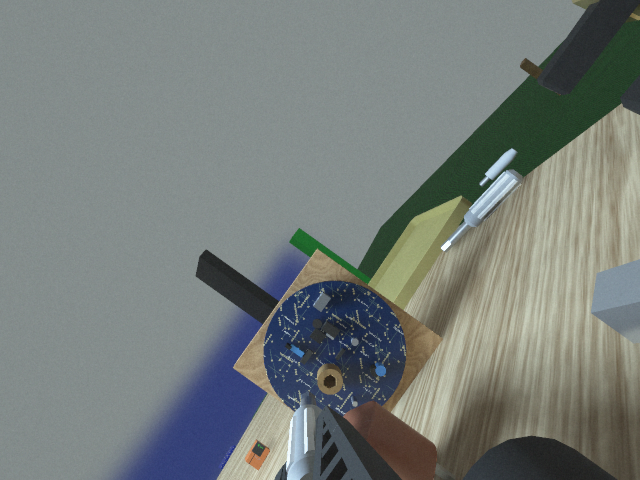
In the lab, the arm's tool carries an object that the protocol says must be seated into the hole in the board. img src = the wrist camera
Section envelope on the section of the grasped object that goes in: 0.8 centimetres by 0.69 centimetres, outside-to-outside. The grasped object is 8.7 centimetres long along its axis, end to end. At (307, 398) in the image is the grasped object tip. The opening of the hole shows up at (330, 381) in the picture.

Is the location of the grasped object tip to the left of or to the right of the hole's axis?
Left
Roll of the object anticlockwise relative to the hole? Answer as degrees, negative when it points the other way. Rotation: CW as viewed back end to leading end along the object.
0
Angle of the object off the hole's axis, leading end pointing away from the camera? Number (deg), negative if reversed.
8
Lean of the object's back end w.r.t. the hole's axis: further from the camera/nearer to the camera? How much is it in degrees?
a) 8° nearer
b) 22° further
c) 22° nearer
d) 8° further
a
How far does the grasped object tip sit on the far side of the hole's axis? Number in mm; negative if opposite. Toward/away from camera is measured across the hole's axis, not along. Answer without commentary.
-8.4
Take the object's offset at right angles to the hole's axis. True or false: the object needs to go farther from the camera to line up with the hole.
True
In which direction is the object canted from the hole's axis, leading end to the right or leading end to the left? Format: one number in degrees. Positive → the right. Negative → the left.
-2
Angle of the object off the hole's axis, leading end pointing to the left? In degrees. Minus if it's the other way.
2
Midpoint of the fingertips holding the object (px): (311, 447)
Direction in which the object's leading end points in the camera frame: [-0.03, 0.15, 0.99]
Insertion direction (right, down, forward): [0.00, 0.00, 1.00]
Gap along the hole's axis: 41.1 mm
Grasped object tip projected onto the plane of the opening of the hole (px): (308, 369)
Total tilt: 9°
